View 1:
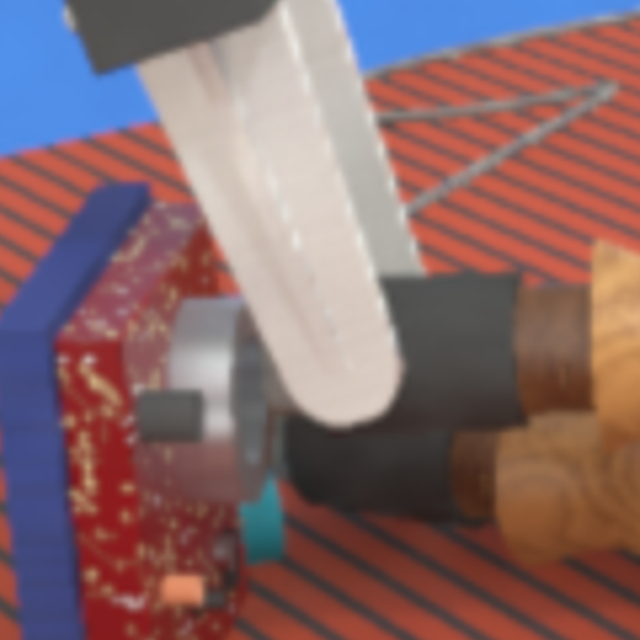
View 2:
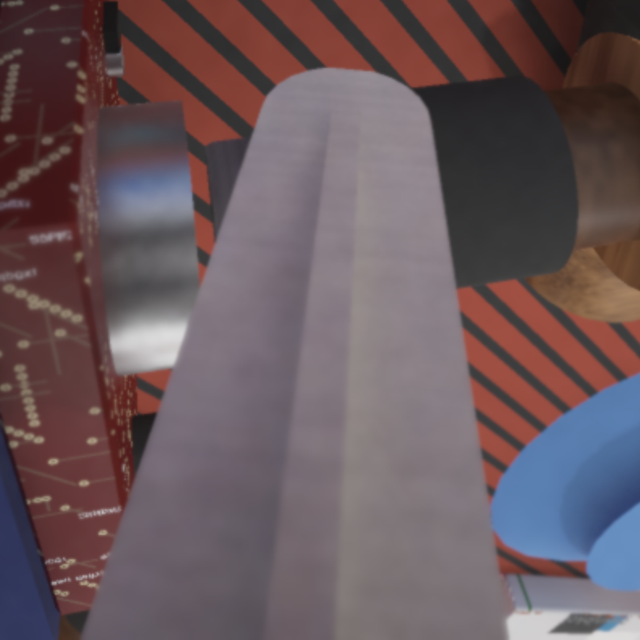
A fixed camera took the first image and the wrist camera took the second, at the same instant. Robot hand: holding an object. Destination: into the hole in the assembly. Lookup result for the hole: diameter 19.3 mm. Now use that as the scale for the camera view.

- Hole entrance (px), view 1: x=252, y=400
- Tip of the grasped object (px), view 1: x=271, y=358
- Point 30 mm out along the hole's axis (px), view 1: x=448, y=396
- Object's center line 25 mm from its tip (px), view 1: x=434, y=353
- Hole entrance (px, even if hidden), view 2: x=192, y=227
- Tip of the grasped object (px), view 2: x=212, y=216
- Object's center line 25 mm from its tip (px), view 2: x=423, y=187
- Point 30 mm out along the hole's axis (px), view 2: x=427, y=199
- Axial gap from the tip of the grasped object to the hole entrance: 0.23 cm
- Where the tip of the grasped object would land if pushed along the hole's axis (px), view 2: x=192, y=219
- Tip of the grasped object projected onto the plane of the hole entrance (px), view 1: x=257, y=359

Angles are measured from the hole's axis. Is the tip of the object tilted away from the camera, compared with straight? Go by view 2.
Yes

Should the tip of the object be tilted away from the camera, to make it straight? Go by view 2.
No

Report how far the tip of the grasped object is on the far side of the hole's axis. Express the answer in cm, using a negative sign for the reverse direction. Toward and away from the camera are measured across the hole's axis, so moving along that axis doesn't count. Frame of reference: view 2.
-0.73

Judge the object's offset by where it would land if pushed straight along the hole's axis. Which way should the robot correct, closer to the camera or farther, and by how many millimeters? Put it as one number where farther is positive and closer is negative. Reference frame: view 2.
+7.3 mm

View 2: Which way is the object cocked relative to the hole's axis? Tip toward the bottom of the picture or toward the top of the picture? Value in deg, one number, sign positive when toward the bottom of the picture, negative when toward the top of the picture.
1.2

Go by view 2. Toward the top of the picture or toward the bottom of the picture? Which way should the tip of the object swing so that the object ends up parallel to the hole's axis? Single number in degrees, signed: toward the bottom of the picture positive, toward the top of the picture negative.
-1.2

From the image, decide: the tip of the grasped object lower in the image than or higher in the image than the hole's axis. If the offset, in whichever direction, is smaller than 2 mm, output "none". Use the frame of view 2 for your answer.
none

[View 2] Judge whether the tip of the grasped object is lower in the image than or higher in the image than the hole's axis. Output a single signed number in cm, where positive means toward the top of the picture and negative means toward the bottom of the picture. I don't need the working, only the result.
0.09

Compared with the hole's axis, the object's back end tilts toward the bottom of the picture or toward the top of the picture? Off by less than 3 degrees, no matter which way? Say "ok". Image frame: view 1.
ok
